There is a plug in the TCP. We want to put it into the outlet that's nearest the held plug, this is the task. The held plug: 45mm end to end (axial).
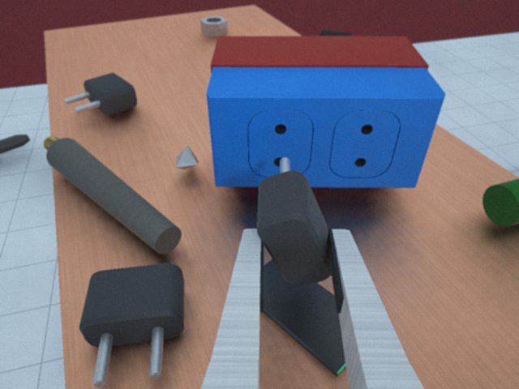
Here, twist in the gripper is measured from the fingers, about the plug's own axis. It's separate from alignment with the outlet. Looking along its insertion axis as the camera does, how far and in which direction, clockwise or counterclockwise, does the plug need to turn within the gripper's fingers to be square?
It needs to turn 23° clockwise in the fingers.

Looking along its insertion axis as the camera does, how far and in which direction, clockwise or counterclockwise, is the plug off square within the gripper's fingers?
It's 23° counterclockwise off square in the fingers.

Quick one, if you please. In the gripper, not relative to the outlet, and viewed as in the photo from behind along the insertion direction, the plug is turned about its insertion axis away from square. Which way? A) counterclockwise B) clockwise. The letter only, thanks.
A

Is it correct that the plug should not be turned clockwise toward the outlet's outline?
No

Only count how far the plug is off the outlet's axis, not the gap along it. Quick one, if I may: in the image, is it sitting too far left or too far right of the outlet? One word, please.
right
